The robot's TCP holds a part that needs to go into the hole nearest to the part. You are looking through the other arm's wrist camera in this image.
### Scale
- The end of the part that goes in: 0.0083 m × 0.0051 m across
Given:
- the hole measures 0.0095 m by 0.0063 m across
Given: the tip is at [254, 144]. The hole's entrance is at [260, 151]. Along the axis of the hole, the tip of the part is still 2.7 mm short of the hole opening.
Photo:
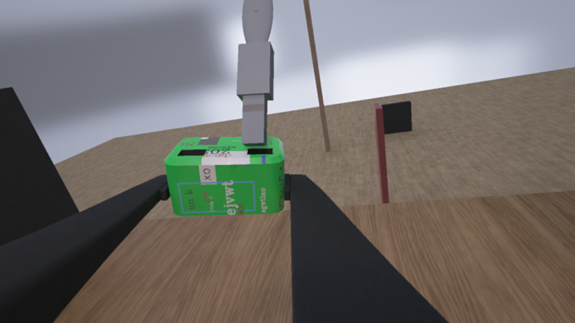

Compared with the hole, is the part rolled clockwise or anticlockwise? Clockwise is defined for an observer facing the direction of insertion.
Clockwise
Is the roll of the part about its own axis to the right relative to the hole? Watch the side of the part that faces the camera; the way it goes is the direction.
No
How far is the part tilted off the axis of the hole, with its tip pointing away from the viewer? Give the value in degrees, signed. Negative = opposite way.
-33.4
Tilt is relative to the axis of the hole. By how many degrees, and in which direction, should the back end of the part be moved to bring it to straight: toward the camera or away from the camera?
33.4°, toward the camera
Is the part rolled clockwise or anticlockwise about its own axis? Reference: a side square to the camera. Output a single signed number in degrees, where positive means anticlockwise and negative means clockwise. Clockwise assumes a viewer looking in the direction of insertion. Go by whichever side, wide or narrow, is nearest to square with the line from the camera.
-15.8
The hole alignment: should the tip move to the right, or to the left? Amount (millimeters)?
Right, 2.1 mm
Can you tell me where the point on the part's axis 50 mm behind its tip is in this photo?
[257, 23]
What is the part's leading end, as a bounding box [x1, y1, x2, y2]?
[241, 142, 266, 146]
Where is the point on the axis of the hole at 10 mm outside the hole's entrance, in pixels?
[259, 125]
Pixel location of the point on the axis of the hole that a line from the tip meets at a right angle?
[259, 144]
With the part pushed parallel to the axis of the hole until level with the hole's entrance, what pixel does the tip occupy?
[254, 151]
